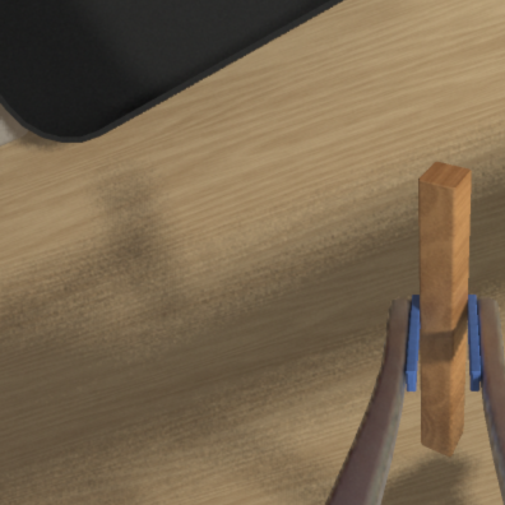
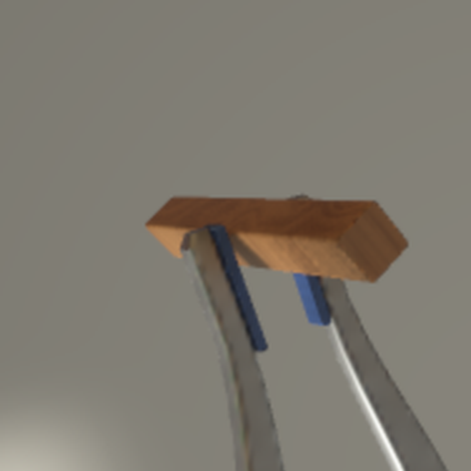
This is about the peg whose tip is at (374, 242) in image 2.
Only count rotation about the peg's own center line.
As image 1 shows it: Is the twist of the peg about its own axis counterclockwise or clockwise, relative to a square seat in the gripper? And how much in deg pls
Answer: clockwise, 25°

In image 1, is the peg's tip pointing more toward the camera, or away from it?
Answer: away
